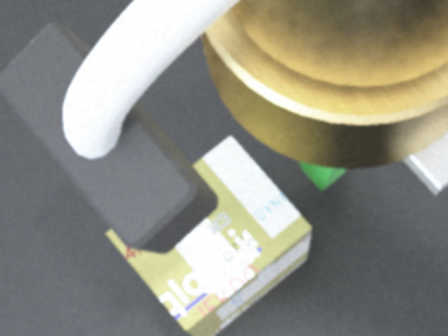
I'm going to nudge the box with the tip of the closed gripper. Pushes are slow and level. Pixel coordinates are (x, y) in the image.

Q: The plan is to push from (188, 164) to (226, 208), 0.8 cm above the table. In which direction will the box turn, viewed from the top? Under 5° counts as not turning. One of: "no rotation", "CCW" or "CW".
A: CW
